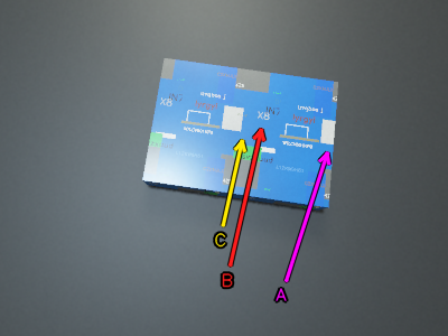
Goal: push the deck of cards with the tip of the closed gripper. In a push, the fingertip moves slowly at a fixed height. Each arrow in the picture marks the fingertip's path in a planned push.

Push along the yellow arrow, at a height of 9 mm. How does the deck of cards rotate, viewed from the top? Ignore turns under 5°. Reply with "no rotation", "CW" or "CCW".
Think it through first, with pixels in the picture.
The push goes from (223, 225) to (242, 141).
In the picture, it goes mostly up.
The center of mass is at (241, 134).
The push's line passes through the center of mass.
Pushing up, through the center of mass, slides it with almost no turn.
Answer: no rotation
